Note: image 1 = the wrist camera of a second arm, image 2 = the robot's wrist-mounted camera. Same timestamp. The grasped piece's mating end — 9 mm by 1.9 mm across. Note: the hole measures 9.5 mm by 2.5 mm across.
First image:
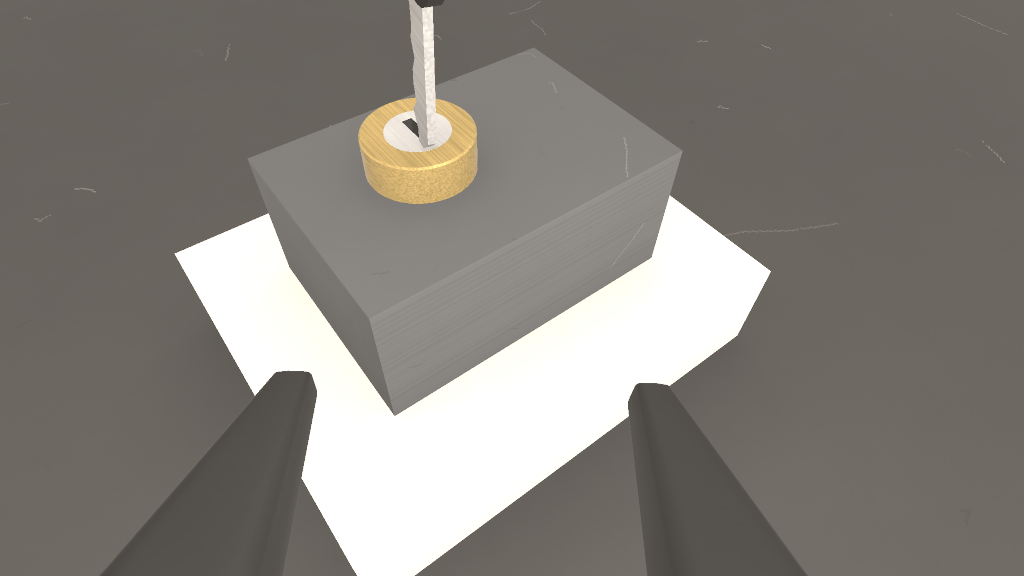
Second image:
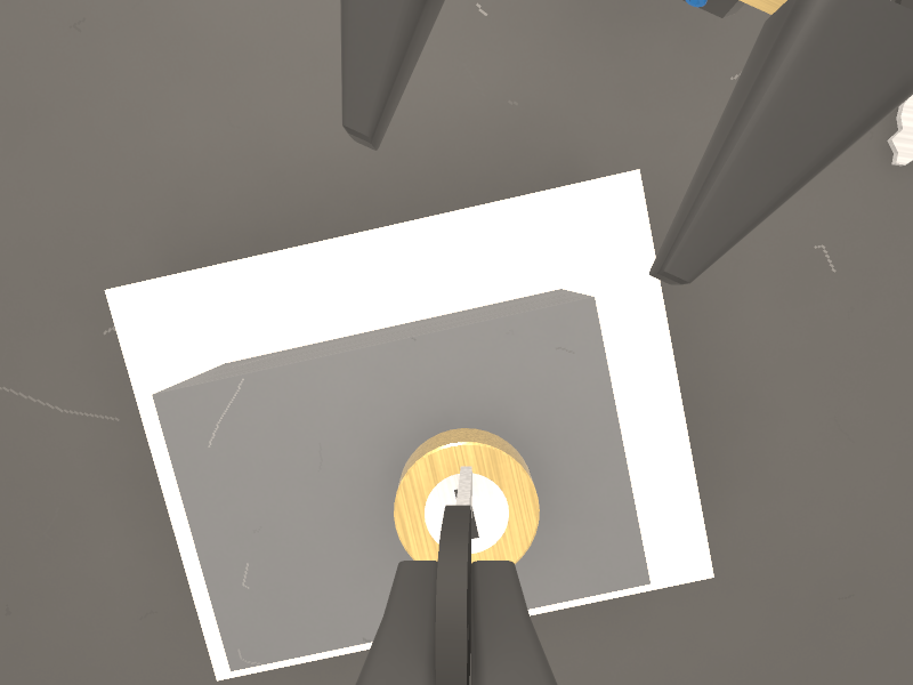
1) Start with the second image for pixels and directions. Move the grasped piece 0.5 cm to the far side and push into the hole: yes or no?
No. Swing the grasped piece's back end 2 degrees right, pivoting on its tip. Roll it 13 degrees counterclockwise, as seen from its back end. Then make that move, and slide it straight in.
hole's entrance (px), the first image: x=417, y=130
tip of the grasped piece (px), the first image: x=425, y=143
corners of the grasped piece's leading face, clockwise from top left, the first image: x=419, y=140, x=427, y=138, x=431, y=146, x=423, y=147
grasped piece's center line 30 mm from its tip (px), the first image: x=419, y=4
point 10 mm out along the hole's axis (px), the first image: x=413, y=90
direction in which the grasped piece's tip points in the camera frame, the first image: [-0.07, 0.63, 0.77]
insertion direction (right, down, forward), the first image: [-0.02, 0.63, 0.78]
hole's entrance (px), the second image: x=466, y=513
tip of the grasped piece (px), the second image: x=466, y=486
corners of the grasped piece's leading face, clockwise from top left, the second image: x=461, y=478, x=472, y=478, x=472, y=493, x=461, y=493
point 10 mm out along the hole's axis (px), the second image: x=467, y=537
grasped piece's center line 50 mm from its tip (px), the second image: x=452, y=651
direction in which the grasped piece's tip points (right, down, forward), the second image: [0.04, -0.10, 0.99]
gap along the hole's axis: 0.0 cm
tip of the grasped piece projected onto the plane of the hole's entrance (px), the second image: x=466, y=485
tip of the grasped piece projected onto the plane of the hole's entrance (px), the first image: x=425, y=144
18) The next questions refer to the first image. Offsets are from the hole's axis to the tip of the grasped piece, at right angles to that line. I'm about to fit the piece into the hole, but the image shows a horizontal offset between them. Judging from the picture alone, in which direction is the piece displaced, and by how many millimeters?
Right, 1 mm.
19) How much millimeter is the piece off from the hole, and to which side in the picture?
1 mm to the right
